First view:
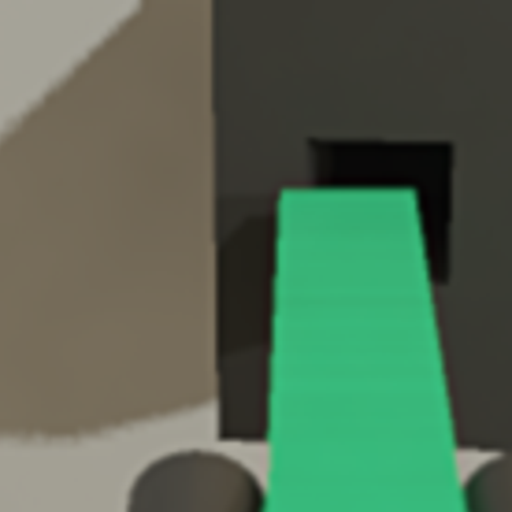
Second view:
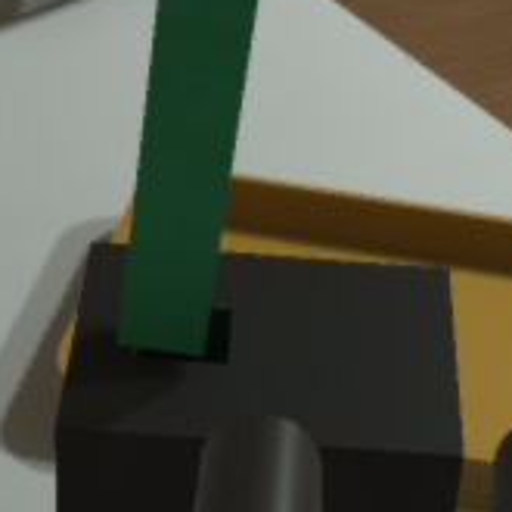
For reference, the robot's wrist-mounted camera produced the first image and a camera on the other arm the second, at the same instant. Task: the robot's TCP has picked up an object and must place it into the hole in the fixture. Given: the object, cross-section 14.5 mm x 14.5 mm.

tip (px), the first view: (346, 254)
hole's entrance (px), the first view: (378, 212)
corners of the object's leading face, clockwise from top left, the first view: (281, 190), (412, 190), (410, 316), (282, 316)
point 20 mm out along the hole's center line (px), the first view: (366, 266)
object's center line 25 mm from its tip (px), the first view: (350, 327)
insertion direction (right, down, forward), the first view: [0.09, -0.42, 0.90]
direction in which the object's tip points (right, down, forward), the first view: [0.00, -0.42, 0.91]
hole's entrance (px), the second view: (182, 333)
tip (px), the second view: (162, 326)
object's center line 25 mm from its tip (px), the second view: (180, 199)
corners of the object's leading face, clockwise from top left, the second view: (123, 296), (207, 308), (202, 357), (116, 344)
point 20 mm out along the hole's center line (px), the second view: (186, 234)
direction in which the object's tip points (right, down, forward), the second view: [-0.18, 0.75, 0.63]
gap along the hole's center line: 3.8 mm
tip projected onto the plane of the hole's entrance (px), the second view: (162, 344)
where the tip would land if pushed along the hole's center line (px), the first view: (349, 244)
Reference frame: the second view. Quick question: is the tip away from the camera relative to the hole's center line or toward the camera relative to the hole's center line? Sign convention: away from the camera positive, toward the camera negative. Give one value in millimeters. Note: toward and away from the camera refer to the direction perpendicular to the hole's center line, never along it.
-3.6
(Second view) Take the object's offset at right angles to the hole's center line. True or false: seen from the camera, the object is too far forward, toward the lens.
True
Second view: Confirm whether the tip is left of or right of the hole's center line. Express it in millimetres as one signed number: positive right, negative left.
-3.4
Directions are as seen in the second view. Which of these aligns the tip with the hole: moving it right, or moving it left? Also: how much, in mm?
3.4 mm right
